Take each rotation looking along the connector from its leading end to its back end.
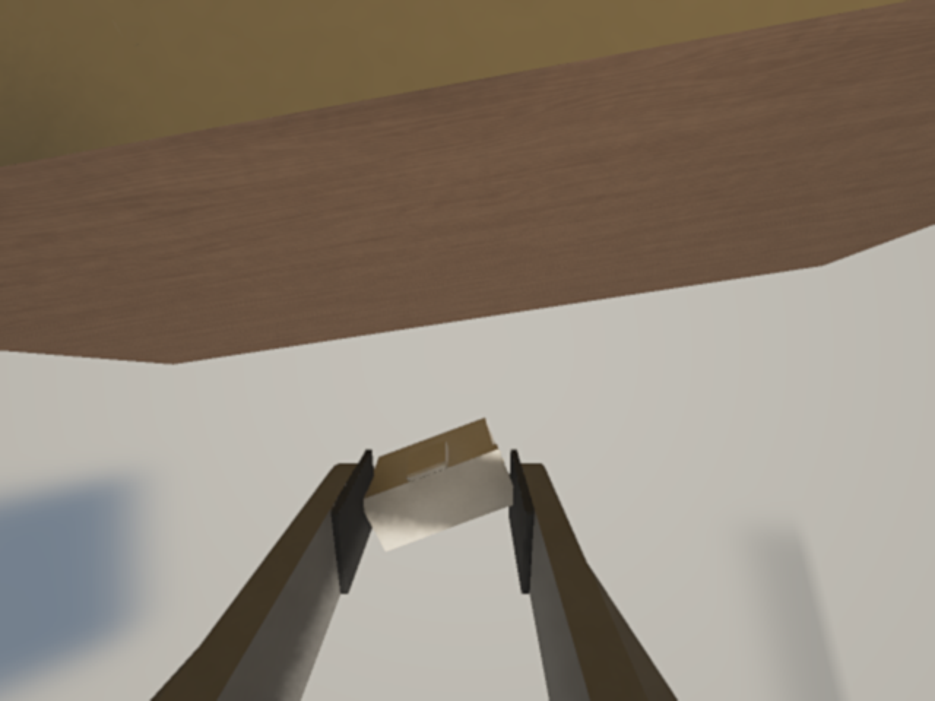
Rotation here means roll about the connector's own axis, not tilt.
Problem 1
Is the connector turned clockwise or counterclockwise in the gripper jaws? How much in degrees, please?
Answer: clockwise, 20 deg
